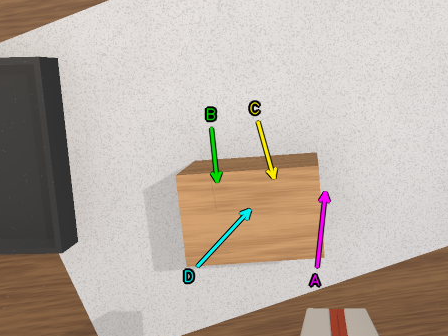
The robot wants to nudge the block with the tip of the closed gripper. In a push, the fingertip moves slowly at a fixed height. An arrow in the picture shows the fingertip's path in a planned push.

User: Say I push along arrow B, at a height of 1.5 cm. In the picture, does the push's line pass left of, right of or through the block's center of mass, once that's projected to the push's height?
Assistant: Left of it

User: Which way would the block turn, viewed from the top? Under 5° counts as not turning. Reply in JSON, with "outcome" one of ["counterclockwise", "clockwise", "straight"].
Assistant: {"outcome": "counterclockwise"}
